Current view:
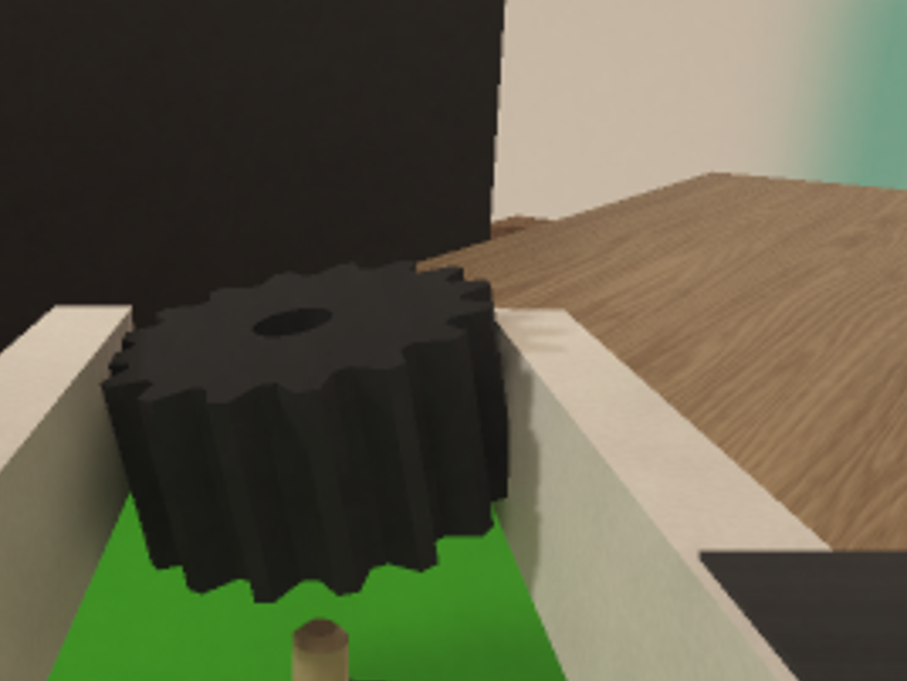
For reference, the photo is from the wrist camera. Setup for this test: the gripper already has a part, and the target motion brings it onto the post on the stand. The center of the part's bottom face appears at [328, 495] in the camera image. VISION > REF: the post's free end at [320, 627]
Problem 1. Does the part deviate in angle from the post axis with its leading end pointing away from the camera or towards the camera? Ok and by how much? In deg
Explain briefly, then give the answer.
If it were straight, the part would be seen about 64° from end-on
It's seen about 63° from end-on
Its back end leans 64 - 63 = 1° towards the camera, so its leading end points away from the camera
Answer: away, 1 degree

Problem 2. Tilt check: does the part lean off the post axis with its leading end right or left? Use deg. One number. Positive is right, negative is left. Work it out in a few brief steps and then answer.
Leading end at [328, 495]
20 mm back along its center line: [298, 350]
If it were straight, that would be at [329, 346]
The difference has a component of 30.9 px left
At about 8.23 px/mm, that's 30.9 / 8.23 = 3.8 mm
Its back end leans asin(3.8 / 20) = 11° that way, so its leading end points right
Answer: 11
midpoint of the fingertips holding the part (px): [309, 389]
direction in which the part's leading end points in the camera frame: [0.18, 0.91, 0.38]
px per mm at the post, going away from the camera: 4.1

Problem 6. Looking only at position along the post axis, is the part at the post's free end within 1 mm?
no
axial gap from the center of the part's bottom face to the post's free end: 19.4 mm
